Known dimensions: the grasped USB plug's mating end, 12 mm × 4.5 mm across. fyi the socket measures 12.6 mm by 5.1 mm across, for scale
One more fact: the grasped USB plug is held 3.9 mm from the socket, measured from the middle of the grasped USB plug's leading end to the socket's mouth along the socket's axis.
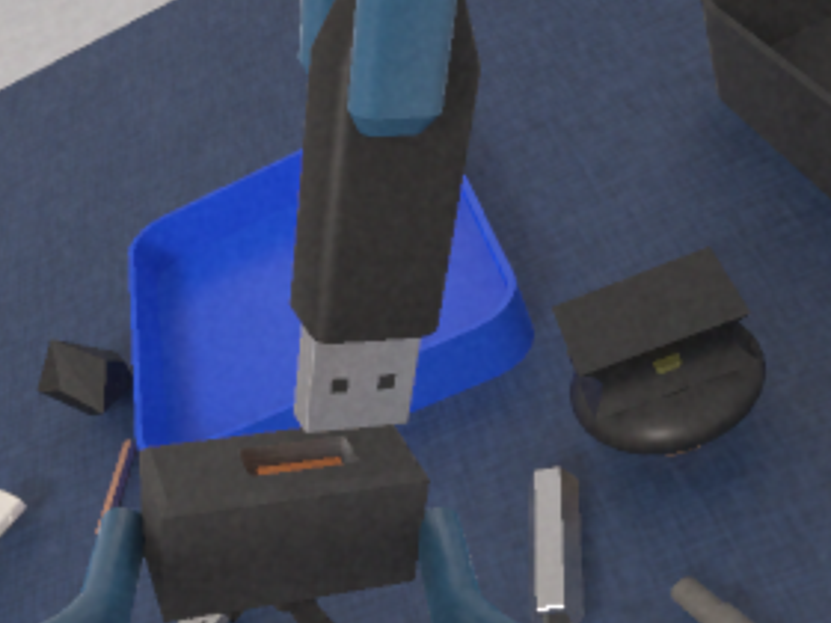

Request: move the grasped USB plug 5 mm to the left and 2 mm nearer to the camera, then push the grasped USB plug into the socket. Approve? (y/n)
No. Swing the grasped USB plug's rear end 3° nearer to the camera, pivoting on its leading end. Then make that move, and guide it straight in.
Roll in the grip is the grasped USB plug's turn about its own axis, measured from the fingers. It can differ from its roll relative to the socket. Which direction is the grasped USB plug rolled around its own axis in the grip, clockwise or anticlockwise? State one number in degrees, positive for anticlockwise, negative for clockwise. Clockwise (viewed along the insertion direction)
0
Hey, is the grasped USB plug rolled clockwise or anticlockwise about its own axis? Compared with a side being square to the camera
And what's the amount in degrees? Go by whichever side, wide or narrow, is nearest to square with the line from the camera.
Anticlockwise, 23°
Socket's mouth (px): (298, 455)
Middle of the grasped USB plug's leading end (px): (350, 418)
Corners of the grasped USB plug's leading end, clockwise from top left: (292, 413), (393, 403), (408, 424), (304, 434)
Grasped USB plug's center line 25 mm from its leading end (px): (377, 200)
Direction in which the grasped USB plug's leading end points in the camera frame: [-0.07, 0.83, 0.56]
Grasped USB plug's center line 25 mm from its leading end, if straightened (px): (371, 204)
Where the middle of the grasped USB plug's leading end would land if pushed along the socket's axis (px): (347, 447)
